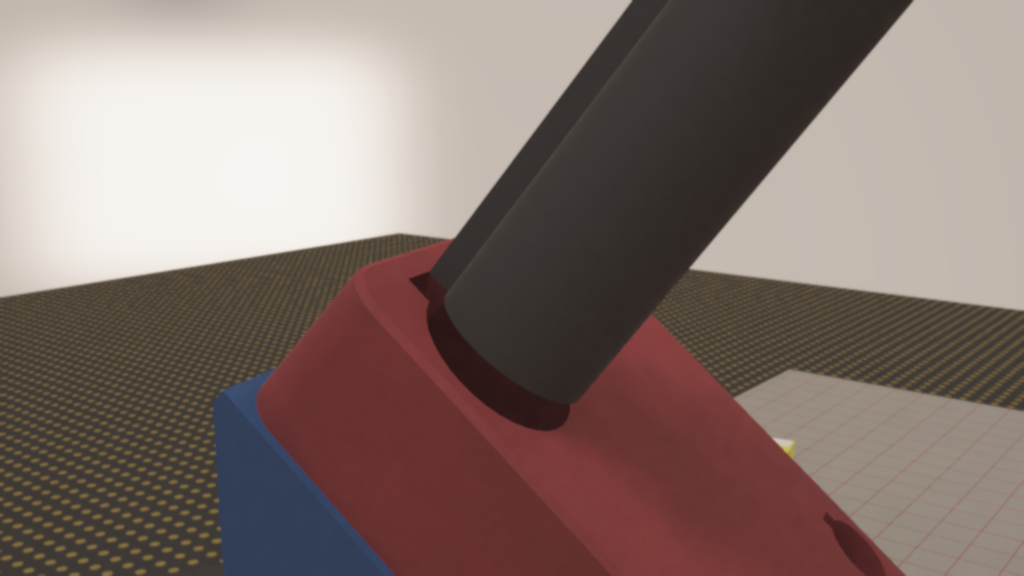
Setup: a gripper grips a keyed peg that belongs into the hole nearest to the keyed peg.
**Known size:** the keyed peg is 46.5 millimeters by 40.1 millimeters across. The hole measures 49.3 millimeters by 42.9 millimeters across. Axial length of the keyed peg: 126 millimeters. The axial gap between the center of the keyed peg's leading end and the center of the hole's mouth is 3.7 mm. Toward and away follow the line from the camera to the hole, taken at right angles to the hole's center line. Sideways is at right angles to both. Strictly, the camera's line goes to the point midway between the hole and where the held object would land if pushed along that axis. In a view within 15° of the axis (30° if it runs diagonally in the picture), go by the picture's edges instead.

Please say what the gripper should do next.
Swing the keyed peg's tail end 5 degrees to the right and 7 degrees nearer to the camera, pivoting on its leading end. Turn it 8 degrees anticlockwise, as seen from its tail end. Shift the keyed peg 0.27 cm nearer to the camera. Then slide it straight in.

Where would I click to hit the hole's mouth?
[500, 358]

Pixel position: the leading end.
[513, 345]

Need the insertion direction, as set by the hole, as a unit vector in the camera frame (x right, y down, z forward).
[-0.62, 0.67, 0.40]

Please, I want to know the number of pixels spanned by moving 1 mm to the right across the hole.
4.2

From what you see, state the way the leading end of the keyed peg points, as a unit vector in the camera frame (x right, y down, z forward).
[-0.59, 0.76, 0.28]

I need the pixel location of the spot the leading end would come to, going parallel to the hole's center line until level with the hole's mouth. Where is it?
[504, 355]

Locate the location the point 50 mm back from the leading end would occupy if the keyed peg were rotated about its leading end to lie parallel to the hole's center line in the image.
[656, 195]
